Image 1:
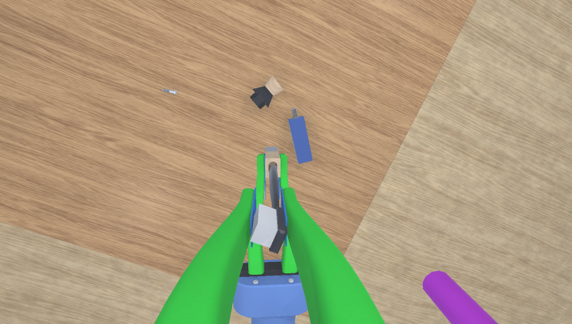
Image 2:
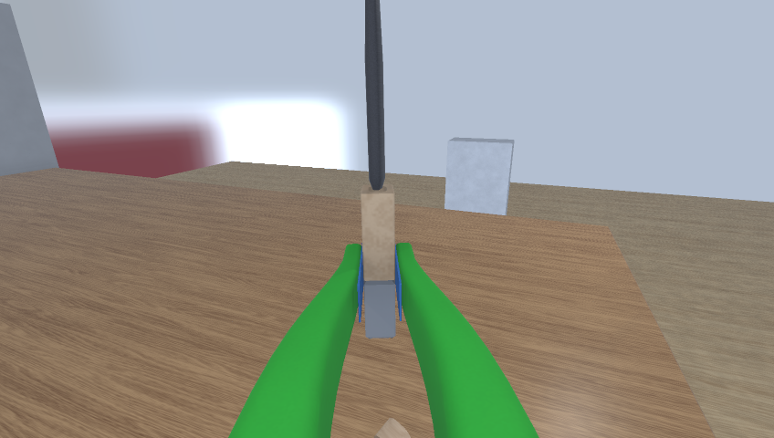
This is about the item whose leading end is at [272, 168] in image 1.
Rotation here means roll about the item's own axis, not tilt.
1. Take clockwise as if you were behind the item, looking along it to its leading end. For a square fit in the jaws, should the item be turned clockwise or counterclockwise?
Counterclockwise
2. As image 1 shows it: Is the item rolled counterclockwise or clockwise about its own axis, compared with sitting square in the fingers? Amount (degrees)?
Clockwise, 22 degrees
